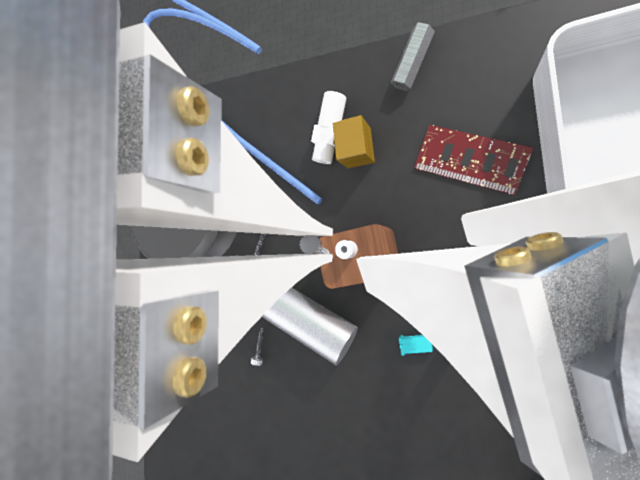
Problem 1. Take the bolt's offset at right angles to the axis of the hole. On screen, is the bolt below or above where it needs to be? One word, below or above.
below

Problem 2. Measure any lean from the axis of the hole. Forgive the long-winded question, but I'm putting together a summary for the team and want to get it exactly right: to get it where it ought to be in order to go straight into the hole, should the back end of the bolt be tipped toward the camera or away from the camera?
Away

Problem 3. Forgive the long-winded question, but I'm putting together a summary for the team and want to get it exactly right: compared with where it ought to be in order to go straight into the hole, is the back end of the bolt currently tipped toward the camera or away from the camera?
Toward

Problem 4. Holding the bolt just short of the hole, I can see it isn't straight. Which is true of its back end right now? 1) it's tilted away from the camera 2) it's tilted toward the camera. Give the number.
2

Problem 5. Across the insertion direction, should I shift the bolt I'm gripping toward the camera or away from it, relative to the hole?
I should shift it away from the camera.

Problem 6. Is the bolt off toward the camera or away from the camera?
toward the camera

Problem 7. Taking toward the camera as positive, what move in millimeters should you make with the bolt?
-2 mm

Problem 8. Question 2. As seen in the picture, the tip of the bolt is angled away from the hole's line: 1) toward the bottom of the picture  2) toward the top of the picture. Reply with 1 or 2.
1

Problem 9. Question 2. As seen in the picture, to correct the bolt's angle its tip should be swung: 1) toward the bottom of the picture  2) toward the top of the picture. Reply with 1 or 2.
2
